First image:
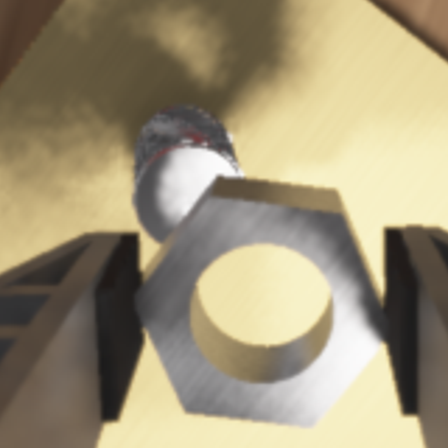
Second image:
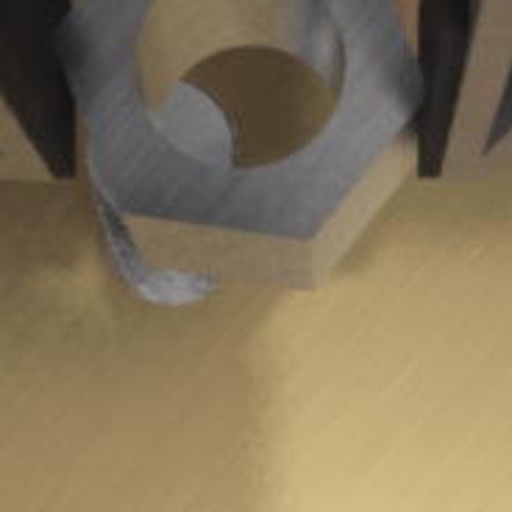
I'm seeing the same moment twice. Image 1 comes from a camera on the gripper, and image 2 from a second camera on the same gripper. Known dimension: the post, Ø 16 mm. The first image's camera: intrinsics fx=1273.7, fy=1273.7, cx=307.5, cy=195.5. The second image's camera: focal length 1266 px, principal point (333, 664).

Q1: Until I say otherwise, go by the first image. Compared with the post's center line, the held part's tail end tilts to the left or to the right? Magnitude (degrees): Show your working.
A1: Leading end at (264, 281)
10 mm back along its center line: (263, 305)
If it were straight, that would be at (271, 307)
The difference has a component of 8.6 px to the left
At about 8.65 px/mm, that's 8.6 / 8.65 = 1.0 mm
Its tail end leans asin(1.0 / 10) = 6° that way, so its leading end points to the right
=> left, 6 deg
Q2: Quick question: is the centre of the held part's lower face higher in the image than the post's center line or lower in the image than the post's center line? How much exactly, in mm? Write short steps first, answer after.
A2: Leading end at (264, 281), post at (189, 199)
Gap along the axis ≈ 19.5 mm
Pushed straight on, it lands at (252, 239)
Its miss has a component of 41.7 px toward the bottom of the picture
Scale that way ≈ 7.08 px/mm
Offset = 41.7 / 7.08 = 5.9 mm
=> lower, 5.9 mm
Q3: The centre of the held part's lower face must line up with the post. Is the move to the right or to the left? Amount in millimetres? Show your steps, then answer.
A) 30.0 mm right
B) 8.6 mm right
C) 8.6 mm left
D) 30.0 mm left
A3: Leading end at (264, 281), post at (189, 199)
Gap along the axis ≈ 19.5 mm
Pushed straight on, it lands at (252, 239)
Its miss has a component of 62.6 px to the right
Scale that way ≈ 7.32 px/mm
Offset = 62.6 / 7.32 = 8.6 mm
=> C
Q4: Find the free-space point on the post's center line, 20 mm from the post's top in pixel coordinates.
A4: (193, 238)
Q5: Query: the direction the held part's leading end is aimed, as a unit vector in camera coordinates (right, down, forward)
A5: [-0.02, -0.21, 0.98]
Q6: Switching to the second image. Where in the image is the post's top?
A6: (162, 149)
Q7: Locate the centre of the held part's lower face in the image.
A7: (251, 137)
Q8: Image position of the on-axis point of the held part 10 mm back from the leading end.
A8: (243, 85)
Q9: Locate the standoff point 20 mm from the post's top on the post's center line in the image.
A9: (154, 61)
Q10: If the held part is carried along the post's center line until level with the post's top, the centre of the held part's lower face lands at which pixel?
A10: (245, 211)
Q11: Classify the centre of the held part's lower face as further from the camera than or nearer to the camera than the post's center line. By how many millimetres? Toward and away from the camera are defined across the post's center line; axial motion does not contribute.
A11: nearer, 6.1 mm
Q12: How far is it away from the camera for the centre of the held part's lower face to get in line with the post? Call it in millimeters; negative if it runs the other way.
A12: 6.1
